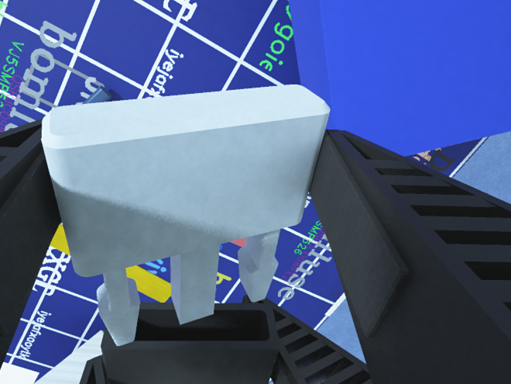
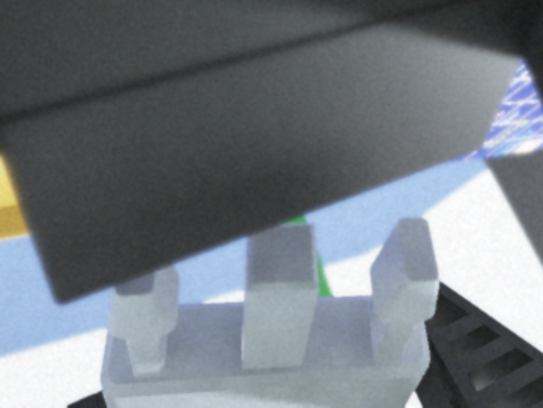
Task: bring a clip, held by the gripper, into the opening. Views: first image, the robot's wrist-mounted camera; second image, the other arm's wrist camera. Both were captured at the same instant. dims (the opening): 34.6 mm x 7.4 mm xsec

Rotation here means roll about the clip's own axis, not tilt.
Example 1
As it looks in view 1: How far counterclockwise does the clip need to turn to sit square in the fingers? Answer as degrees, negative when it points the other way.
-19.5
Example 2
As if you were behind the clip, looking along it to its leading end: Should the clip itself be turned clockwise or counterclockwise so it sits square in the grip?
clockwise
